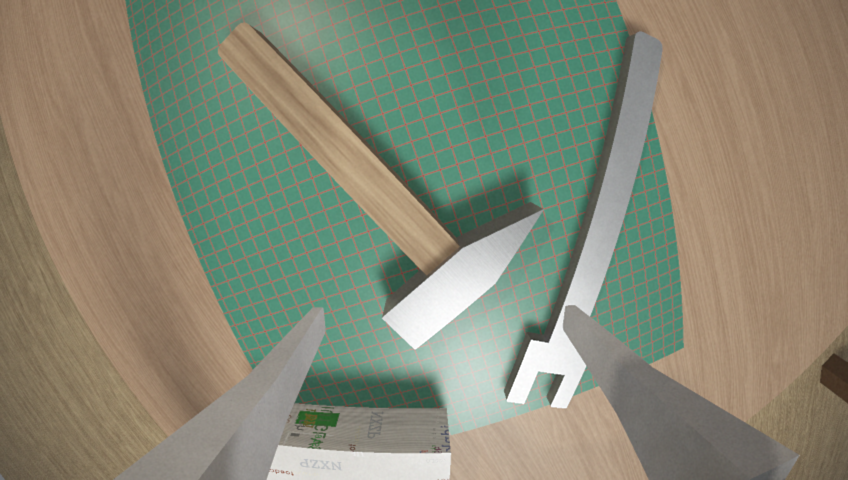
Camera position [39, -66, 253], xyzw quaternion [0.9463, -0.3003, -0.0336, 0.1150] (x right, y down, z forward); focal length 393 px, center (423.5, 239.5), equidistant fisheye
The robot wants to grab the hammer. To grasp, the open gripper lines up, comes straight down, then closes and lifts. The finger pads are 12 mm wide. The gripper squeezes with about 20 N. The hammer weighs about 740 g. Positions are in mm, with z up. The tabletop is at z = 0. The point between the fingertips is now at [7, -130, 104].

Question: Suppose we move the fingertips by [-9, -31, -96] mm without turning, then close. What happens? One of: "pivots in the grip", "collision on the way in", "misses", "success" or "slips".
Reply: pivots in the grip
